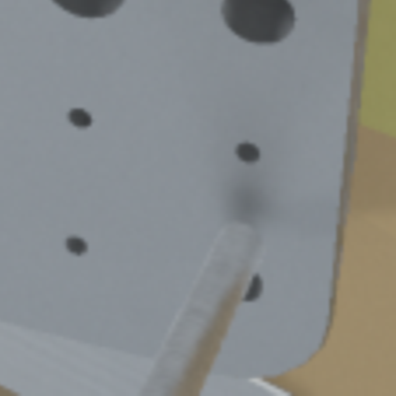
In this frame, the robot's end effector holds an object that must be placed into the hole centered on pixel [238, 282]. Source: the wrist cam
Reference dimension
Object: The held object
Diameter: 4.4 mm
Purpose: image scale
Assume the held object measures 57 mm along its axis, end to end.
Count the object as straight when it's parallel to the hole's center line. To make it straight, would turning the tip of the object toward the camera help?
Yes
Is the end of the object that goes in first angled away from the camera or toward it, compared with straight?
away
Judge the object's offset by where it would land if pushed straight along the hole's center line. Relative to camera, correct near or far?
Far
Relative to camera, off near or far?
Near
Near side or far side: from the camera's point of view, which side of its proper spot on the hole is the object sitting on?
Near side
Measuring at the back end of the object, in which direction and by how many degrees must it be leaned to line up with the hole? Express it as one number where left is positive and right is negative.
-7°
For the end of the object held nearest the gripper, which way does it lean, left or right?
left
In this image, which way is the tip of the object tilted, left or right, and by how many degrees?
Right, 7 degrees
